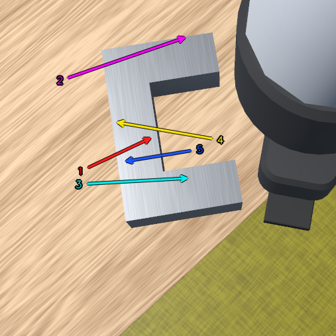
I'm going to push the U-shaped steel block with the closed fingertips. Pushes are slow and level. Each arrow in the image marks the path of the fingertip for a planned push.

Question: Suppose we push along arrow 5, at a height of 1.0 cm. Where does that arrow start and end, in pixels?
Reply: From [190, 150] to [126, 161]

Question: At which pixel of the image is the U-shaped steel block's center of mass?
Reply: [161, 132]

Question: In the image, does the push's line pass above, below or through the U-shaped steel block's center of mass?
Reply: Below it

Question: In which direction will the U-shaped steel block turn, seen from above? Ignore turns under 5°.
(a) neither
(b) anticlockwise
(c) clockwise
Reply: c
